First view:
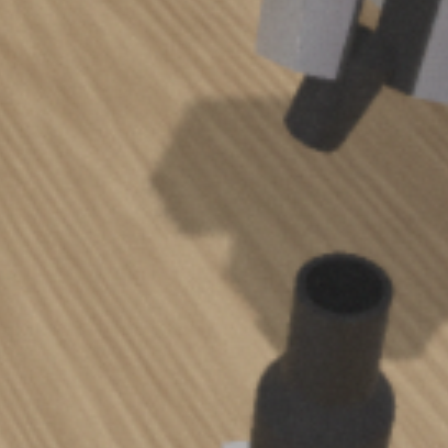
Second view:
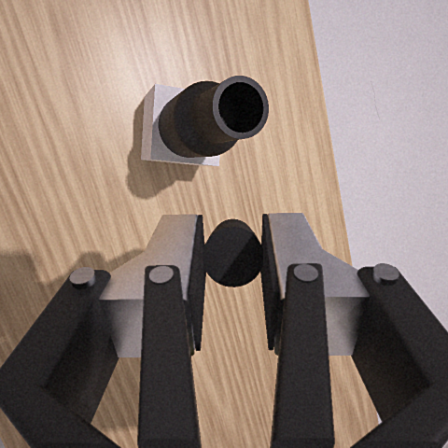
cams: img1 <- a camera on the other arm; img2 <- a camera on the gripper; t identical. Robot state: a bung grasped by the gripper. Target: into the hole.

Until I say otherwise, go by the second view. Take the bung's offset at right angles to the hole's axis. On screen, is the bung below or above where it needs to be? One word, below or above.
below
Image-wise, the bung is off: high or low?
Low
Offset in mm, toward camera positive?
1.2 mm
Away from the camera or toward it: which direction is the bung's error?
Toward the camera.
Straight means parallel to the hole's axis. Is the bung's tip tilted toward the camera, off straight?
No.
